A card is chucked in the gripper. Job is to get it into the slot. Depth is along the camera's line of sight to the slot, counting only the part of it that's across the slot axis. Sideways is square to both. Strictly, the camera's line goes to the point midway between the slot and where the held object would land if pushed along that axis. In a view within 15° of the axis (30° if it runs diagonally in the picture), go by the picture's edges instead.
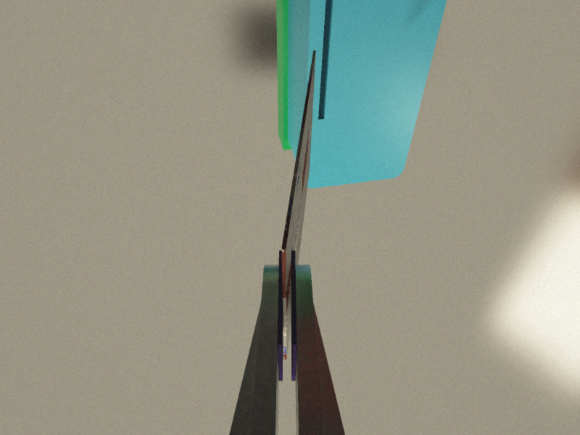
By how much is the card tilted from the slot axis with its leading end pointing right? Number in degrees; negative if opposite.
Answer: 18
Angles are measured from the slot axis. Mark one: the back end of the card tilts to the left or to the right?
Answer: left
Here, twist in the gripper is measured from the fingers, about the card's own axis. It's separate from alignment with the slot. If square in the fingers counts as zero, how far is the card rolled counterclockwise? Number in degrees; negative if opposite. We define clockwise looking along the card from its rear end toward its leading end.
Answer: 0
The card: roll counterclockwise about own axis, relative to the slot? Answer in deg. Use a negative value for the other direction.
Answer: 0
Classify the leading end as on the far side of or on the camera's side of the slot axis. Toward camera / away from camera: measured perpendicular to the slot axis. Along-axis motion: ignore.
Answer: far side
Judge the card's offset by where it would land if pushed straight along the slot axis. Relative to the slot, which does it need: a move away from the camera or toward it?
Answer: toward
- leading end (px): (311, 117)
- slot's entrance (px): (325, 59)
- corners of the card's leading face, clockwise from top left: (313, 53), (315, 54), (309, 167), (307, 167)
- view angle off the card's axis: 34°
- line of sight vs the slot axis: 27°
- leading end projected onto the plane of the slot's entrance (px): (298, 90)
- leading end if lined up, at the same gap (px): (341, 83)
